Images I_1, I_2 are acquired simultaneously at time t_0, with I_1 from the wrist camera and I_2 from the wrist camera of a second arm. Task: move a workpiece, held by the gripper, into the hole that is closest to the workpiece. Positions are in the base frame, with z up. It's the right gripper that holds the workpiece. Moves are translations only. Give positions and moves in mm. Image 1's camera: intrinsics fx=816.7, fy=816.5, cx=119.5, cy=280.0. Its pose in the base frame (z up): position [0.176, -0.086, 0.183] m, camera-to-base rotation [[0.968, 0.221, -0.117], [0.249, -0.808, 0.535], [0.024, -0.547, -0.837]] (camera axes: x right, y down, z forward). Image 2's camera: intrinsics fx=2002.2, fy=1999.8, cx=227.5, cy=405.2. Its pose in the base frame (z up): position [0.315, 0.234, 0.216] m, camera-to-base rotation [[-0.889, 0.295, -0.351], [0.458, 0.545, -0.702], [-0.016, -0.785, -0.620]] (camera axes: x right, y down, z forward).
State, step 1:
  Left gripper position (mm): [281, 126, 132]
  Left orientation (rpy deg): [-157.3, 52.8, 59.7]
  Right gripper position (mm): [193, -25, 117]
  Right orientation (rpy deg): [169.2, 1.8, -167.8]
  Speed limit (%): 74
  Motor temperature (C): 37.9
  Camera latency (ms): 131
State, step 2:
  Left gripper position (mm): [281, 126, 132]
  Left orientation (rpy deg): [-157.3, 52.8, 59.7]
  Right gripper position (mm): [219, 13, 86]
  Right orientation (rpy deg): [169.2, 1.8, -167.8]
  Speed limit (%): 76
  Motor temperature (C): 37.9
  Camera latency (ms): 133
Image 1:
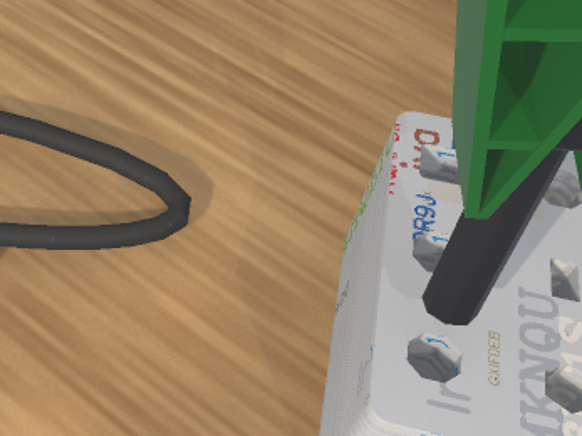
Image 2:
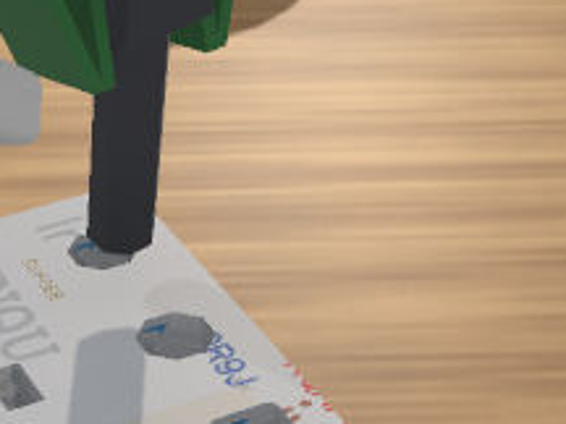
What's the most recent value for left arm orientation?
[-157.3, 52.8, 59.7]
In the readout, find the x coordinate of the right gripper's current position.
219
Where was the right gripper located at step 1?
[193, -25, 117]
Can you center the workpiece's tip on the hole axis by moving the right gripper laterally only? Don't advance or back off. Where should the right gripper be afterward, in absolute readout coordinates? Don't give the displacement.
[219, 6, 86]
